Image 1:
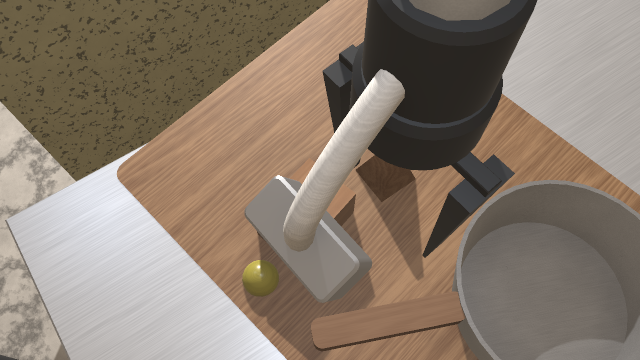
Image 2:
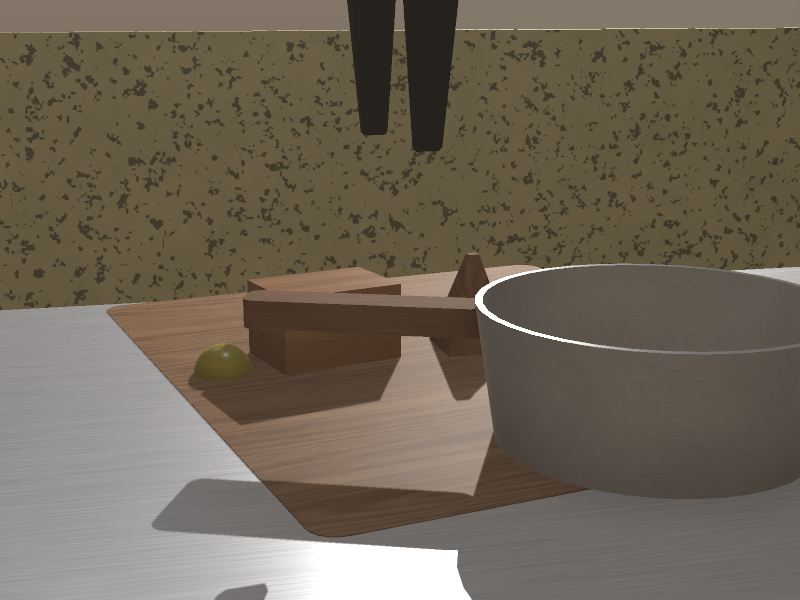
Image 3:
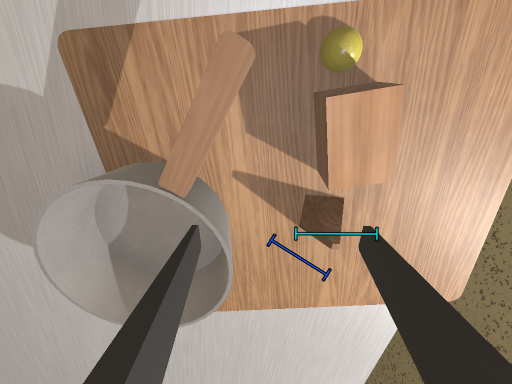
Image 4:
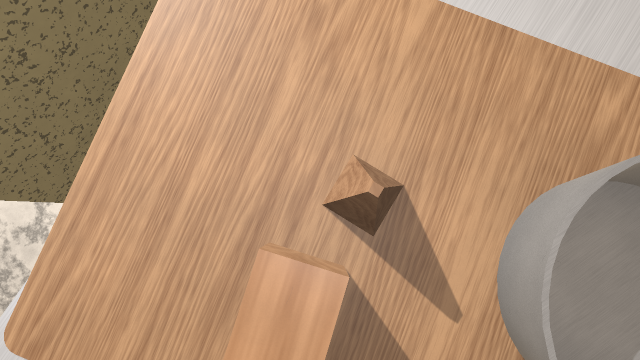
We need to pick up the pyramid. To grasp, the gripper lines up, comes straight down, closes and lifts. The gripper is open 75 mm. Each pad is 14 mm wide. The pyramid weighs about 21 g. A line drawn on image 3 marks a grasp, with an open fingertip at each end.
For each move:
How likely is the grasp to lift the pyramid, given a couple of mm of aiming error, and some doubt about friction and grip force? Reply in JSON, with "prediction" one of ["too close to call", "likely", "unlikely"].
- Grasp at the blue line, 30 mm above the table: {"prediction": "unlikely"}
